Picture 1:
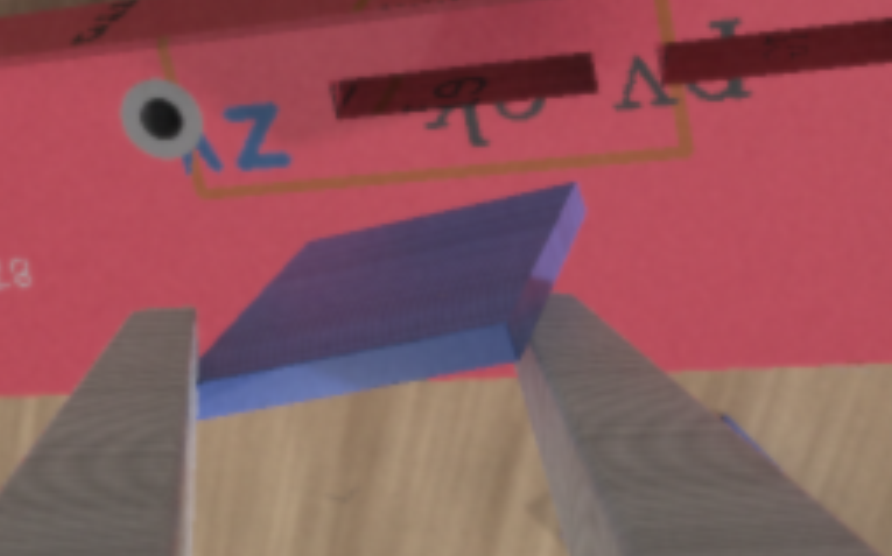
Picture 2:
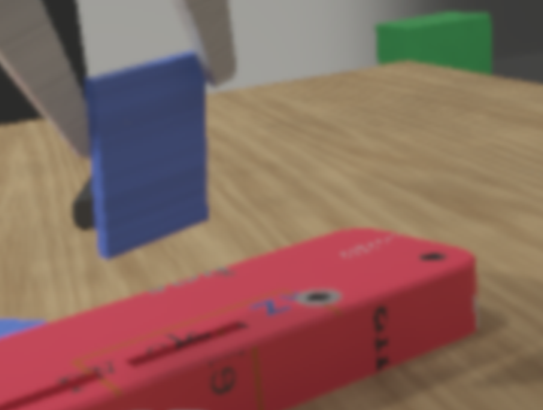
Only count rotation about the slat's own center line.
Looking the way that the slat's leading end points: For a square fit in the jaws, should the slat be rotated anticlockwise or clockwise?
clockwise
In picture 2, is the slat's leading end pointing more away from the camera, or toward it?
away
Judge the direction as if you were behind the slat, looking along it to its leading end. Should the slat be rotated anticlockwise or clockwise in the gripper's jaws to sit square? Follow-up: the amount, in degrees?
clockwise, 16 degrees
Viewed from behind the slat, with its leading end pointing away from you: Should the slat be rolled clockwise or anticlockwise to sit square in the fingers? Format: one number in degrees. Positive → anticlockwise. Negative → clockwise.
-16
